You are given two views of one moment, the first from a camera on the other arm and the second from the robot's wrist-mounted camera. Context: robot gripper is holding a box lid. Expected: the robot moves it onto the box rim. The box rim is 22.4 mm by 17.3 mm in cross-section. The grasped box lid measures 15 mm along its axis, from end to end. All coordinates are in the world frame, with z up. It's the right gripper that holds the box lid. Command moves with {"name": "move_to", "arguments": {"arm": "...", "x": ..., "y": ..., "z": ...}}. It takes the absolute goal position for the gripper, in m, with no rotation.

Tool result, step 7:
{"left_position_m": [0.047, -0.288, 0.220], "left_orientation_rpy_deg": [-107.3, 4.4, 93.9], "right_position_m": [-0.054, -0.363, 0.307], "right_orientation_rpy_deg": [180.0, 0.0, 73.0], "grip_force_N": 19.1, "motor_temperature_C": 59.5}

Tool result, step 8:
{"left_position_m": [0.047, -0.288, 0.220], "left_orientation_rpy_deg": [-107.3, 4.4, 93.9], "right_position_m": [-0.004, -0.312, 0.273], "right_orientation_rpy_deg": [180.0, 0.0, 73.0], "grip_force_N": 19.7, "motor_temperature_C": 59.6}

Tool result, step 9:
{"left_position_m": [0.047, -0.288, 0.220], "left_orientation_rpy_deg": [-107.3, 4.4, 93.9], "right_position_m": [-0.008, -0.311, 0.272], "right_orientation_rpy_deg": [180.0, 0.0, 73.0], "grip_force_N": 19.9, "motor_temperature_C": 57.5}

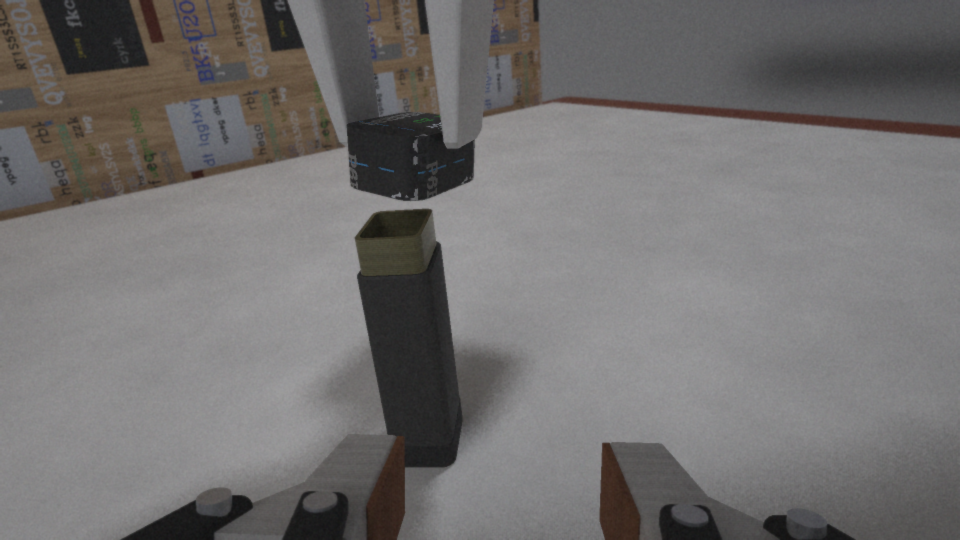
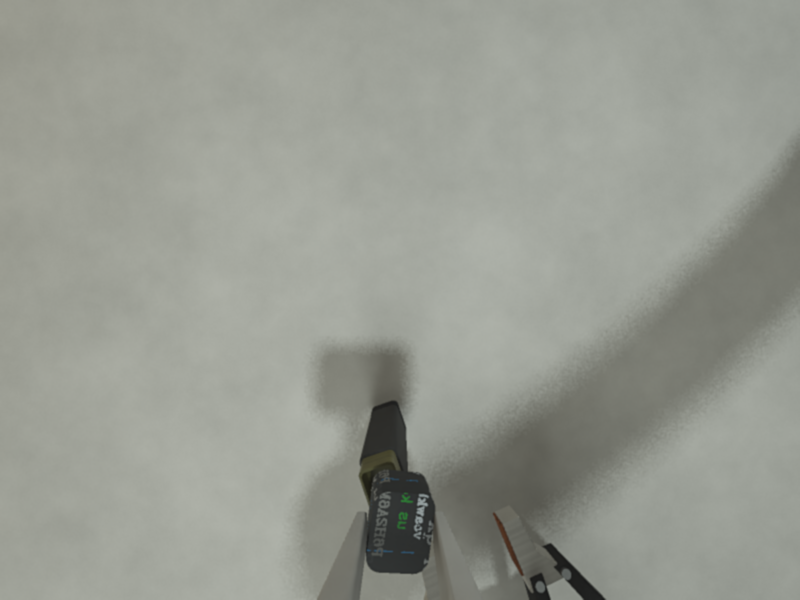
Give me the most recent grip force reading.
19.9 N
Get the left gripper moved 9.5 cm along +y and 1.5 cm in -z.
{"name": "move_to", "arguments": {"arm": "left", "x": 0.047, "y": -0.193, "z": 0.205}}
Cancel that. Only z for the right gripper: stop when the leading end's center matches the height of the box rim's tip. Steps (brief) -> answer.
Now at [-0.008, -0.311, 0.272]
Move by [0.000, 0.000, -0.011]
x: -0.008 + 0.000 = -0.008
y: -0.311 + 0.000 = -0.311
z: 0.272 - 0.011 = 0.261
Answer: {"name": "move_to", "arguments": {"arm": "right", "x": -0.008, "y": -0.311, "z": 0.261}}
